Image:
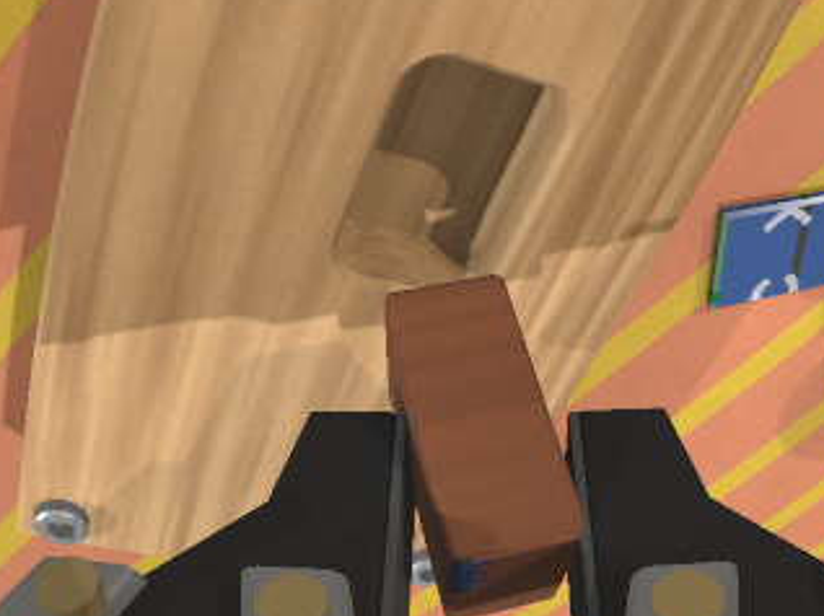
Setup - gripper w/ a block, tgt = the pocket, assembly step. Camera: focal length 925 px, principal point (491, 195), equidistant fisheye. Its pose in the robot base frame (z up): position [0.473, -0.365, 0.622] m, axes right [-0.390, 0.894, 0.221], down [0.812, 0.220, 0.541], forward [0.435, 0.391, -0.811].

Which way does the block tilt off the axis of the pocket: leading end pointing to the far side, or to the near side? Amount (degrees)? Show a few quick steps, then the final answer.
If it were straight, the block would be seen about 43° from end-on
It's seen about 60° from end-on
Its rear end leans 60 - 43 = 17° to the far side, so its leading end points to the near side
Answer: 17° to the near side
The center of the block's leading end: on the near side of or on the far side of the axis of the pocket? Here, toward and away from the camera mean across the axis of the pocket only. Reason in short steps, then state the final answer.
Leading end at (440, 335), pocket at (452, 189)
Gap along the axis ≈ 10.3 mm
Pushed straight in, it lands at (421, 264)
Its miss has a component of 62.4 px to the far side
Scale that way ≈ 8.67 px/mm
Offset = 62.4 / 8.67 = 7.2 mm
Answer: far side
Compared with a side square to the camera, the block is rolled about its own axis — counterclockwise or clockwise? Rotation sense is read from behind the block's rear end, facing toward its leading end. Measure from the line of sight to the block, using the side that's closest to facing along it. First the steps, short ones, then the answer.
Across its leading end, its midline runs from (391, 344) to (488, 326)
Square to the camera, that would run from (392, 348) to (488, 322)
So it's rolled about 9° clockwise
Answer: clockwise
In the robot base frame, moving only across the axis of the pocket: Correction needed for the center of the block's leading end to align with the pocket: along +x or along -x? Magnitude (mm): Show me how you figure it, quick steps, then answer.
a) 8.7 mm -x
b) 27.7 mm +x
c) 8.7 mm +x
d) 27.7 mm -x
Move right ≈ 4.8 mm, along [-0.58, 0.82, 0.00]
Move to the far side ≈ -7.2 mm, along [0.82, 0.58, 0.00]
x: 4.8 × -0.58 + -7.2 × 0.82 = -8.7 mm
Answer: a
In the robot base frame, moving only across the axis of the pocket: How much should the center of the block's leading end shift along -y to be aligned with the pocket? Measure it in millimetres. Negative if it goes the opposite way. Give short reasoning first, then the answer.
Move right ≈ 4.8 mm, along [-0.58, 0.82, 0.00]
Move to the far side ≈ -7.2 mm, along [0.82, 0.58, 0.00]
y: 4.8 × 0.82 + -7.2 × 0.58 = -0.2 mm
Answer: +0.2
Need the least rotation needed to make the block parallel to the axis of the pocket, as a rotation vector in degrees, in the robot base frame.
[9, -14, 0]
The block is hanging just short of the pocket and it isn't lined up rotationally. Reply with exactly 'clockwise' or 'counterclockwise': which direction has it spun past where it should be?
counterclockwise
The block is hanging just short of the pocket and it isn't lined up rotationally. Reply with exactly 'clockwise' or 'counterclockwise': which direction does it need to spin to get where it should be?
clockwise
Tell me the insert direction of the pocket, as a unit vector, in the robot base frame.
[0.00, 0.00, -1.00]
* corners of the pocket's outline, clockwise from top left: (417, 50), (585, 101), (482, 303), (327, 272)
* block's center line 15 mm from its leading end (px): (485, 493)
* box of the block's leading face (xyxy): [389, 274, 495, 388]
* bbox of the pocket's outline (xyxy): [327, 50, 585, 303]
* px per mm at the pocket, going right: 11.0
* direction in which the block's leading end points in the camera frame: [-0.26, -0.75, 0.61]
